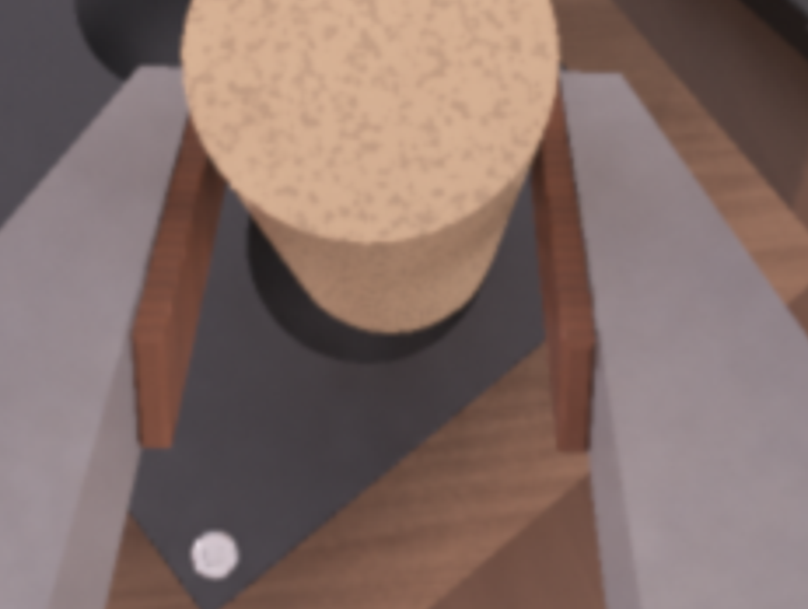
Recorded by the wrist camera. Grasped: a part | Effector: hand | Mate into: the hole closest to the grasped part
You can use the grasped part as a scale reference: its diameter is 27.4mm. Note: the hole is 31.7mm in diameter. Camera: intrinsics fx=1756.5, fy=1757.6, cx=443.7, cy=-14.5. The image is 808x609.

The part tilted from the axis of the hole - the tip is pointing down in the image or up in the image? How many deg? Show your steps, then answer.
Tip at [391, 224]
50 mm back along its center line: [384, 165]
If it were straight, that would be at [382, 162]
The difference has a component of 2.2 px down in the image
At about 9.77 px/mm, that's 2.2 / 9.77 = 0.2 mm
Its upper end leans asin(0.2 / 50) = 0° that way
Answer: 0°
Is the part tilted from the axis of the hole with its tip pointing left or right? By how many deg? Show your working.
Tip at [391, 224]
50 mm back along its center line: [384, 165]
If it were straight, that would be at [382, 162]
The difference has a component of 1.4 px right
At about 9.84 px/mm, that's 1.4 / 9.84 = 0.1 mm
Its upper end leans asin(0.1 / 50) = 0° that way
Answer: 0°
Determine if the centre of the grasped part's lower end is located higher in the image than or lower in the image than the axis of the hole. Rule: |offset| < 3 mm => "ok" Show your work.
Tip at [391, 224], hole at [368, 239]
Gap along the axis ≈ 1.3 mm
Pushed straight in, it lands at [391, 225]
Its miss has a component of 13.2 px up in the image
Scale that way ≈ 7.73 px/mm
Offset = 13.2 / 7.73 = 1.7 mm
Answer: ok
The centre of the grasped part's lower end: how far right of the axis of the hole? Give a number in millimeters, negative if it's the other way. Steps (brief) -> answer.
Tip at [391, 224], hole at [368, 239]
Gap along the axis ≈ 1.3 mm
Pushed straight in, it lands at [391, 225]
Its miss has a component of 22.7 px right
Scale that way ≈ 7.71 px/mm
Offset = 22.7 / 7.71 = 2.9 mm
Answer: 2.9
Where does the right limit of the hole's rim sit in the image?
[490, 239]
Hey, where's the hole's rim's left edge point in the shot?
[246, 238]
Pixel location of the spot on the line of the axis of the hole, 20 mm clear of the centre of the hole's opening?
[363, 219]
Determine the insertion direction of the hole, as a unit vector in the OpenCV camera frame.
[-0.01, 0.26, 0.97]
